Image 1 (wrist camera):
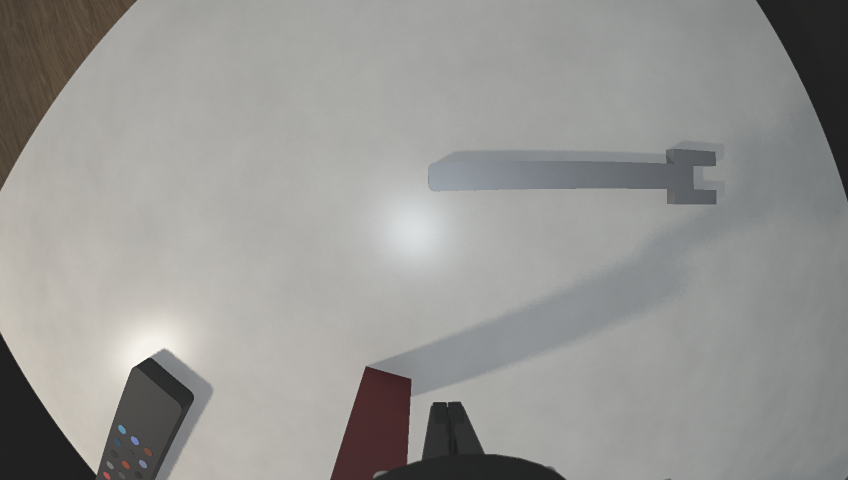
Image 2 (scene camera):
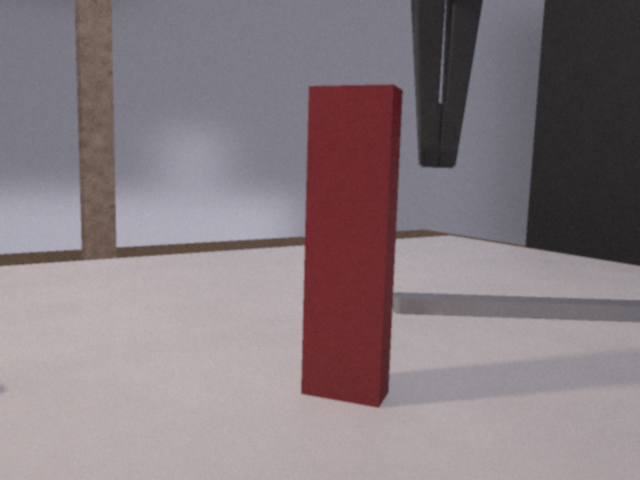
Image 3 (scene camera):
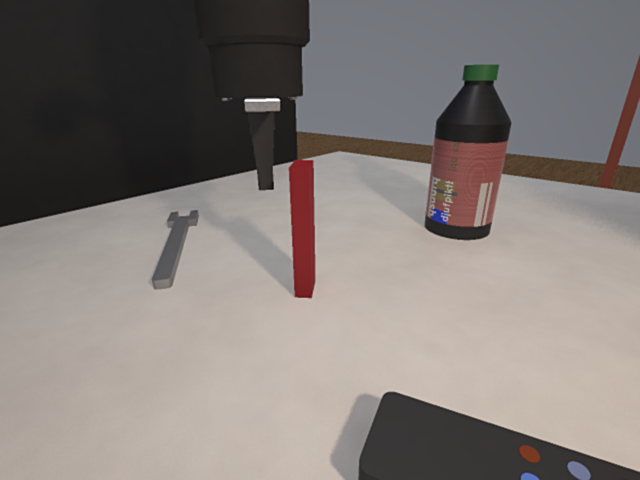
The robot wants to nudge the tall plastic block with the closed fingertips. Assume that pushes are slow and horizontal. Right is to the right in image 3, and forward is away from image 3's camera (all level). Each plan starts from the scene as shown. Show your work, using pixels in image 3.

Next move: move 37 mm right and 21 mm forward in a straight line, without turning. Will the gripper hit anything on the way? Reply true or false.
Path of the gripper's tip: (266, 188) to (315, 181)
Height above the table: 75 mm to 75 mm
Nothing is in the way.
Answer: false

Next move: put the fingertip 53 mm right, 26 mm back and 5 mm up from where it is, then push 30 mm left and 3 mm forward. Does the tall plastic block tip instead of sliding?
Center of mass: (303, 231)
Path: (337, 190) to (294, 189)
The push is 80 mm up, and the edge of the base is 7 mm past the center of mass.
Tipping takes table friction over about 0.1, and most tables have more.
Answer: Yes
